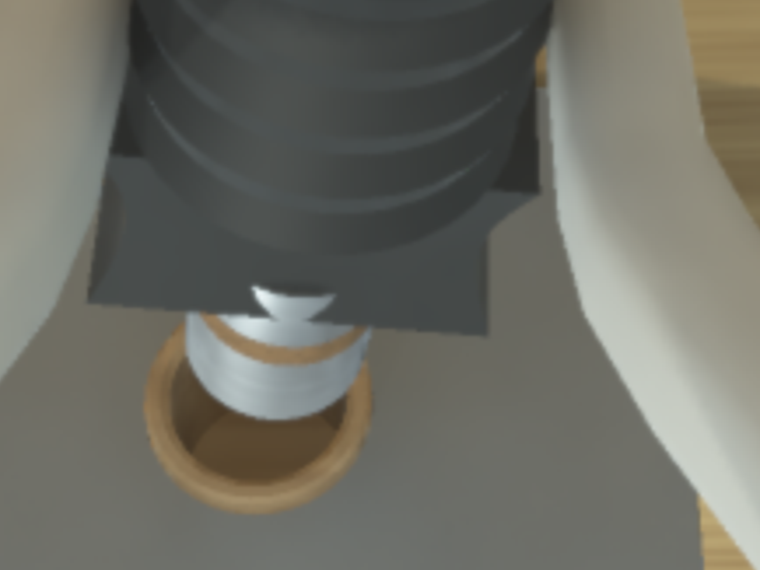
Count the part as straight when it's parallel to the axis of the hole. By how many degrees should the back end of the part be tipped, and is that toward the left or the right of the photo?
8°, toward the left.
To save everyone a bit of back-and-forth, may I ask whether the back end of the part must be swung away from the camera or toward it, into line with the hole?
Toward
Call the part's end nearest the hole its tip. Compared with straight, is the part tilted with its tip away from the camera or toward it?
It's tilted with its tip toward the camera.
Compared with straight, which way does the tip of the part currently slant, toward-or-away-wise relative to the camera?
Toward the camera
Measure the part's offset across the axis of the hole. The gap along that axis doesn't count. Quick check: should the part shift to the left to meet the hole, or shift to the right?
It should shift to the left.
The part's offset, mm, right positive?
1.4 mm
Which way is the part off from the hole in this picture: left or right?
right
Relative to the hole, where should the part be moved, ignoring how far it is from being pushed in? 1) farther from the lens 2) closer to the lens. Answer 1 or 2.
1
